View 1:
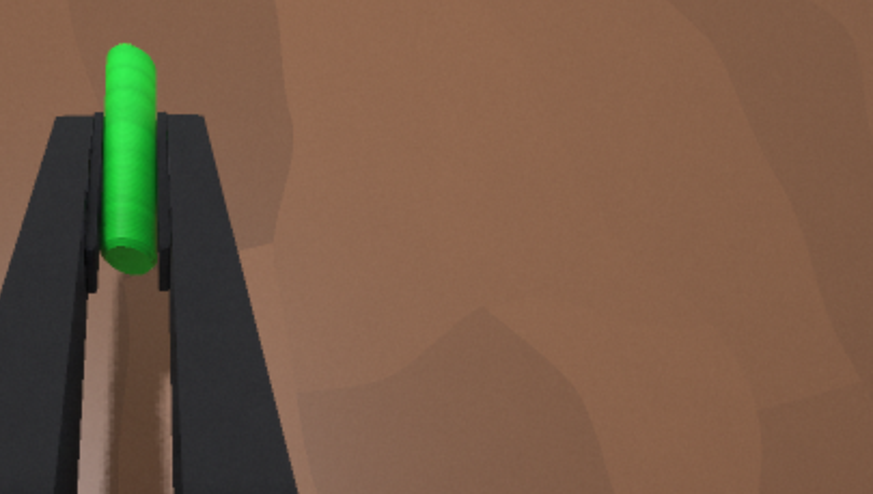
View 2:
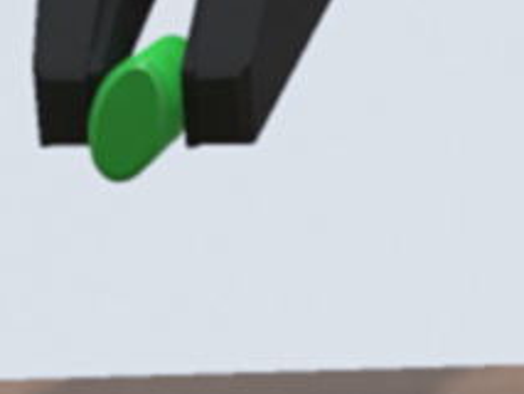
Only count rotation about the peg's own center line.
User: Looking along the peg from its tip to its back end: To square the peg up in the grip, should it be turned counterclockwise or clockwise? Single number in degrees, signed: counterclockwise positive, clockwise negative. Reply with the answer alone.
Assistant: 16
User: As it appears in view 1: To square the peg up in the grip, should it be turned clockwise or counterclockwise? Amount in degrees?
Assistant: Clockwise, 16°
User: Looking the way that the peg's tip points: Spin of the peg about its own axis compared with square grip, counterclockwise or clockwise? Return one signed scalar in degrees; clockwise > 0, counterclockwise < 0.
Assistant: -16
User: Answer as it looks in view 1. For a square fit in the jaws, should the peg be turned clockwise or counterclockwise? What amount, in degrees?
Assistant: Clockwise, 16°
